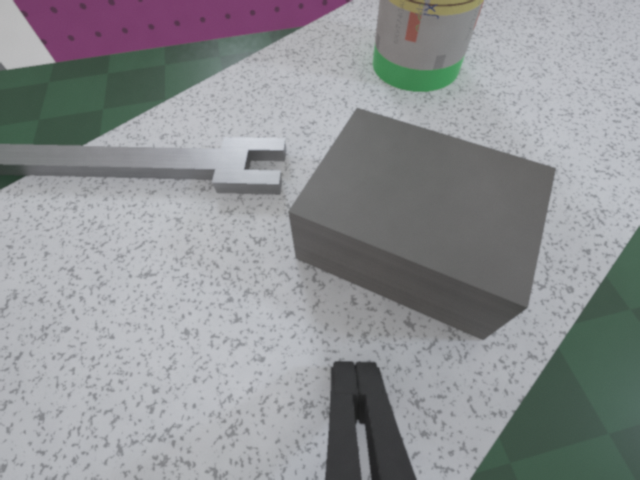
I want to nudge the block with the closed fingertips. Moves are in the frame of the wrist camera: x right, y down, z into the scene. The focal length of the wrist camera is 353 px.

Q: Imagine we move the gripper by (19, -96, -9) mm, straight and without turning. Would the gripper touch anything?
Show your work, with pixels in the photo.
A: Path of the gripper's tip: (354, 375) to (412, 104)
Height above the table: 5 mm to 62 mm
After 37 mm, a finger hits the block at (397, 262).
Answer: Yes.

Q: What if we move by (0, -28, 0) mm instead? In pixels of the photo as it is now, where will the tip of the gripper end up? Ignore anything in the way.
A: (354, 299)

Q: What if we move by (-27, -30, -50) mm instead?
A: (256, 327)

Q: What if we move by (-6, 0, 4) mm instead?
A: (336, 371)

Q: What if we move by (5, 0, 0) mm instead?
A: (367, 375)
